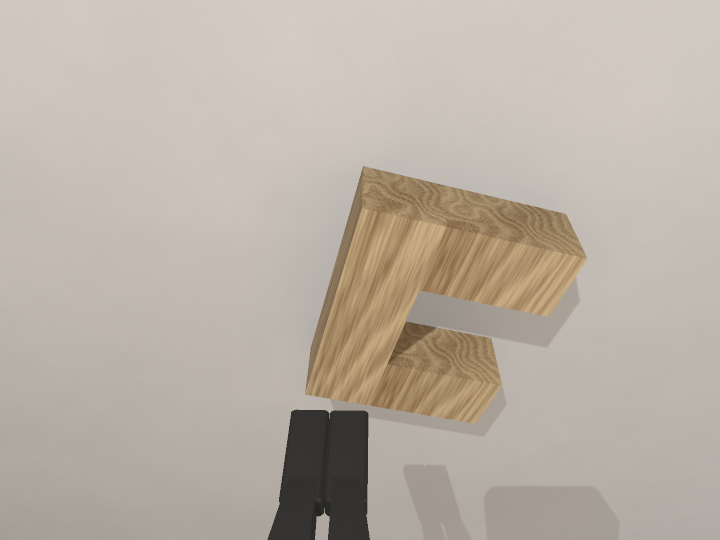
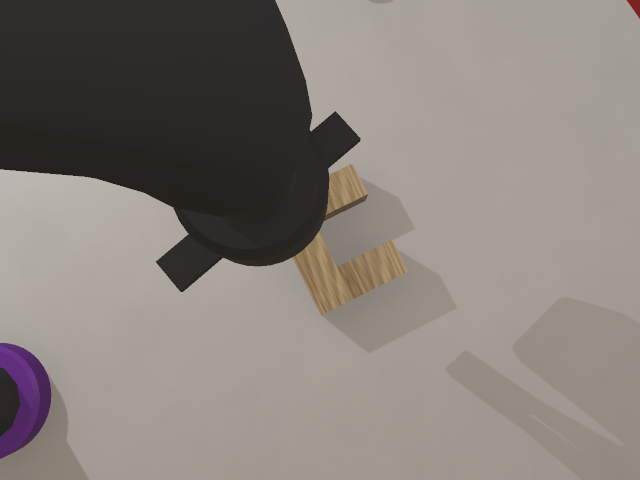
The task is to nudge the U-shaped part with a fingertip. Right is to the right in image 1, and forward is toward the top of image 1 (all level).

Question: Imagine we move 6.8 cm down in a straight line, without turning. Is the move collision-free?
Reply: No.
